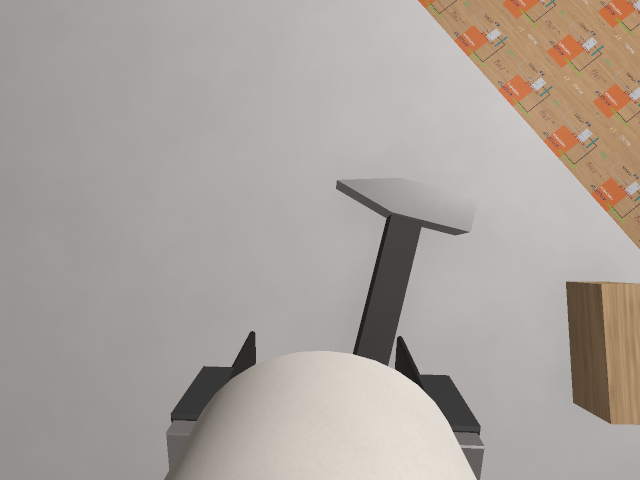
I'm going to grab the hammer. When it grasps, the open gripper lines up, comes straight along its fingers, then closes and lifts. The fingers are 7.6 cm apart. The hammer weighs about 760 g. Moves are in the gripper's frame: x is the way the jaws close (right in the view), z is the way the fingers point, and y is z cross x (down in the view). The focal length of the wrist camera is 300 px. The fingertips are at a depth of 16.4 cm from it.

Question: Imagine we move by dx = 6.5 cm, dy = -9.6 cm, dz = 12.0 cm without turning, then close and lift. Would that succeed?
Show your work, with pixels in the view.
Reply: Open fingertips: [360, 176] and [448, 177]
Their height above the table: 2.6 cm
Way in: a finger hits the hammer at [358, 187].
Answer: No
